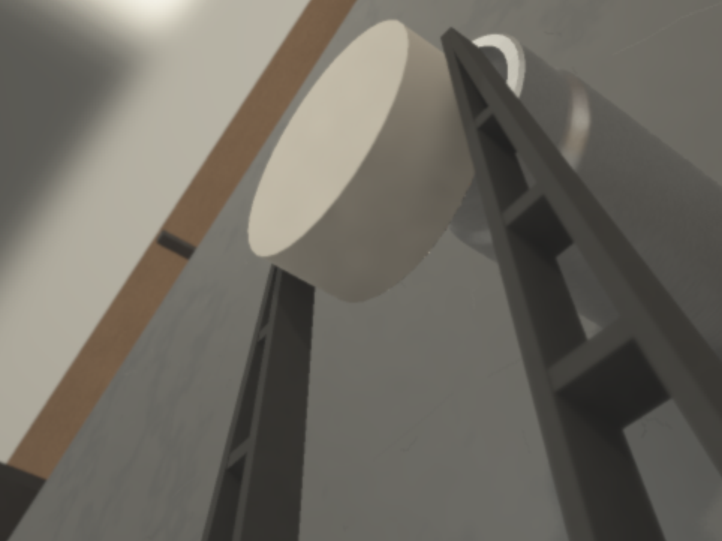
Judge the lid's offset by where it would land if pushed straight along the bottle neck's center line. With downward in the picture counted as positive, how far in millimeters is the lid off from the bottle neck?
+16 mm
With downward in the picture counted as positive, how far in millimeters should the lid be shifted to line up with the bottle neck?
-16 mm
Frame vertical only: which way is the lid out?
Toward the bottom
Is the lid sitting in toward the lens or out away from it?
in
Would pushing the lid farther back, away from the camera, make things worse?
No
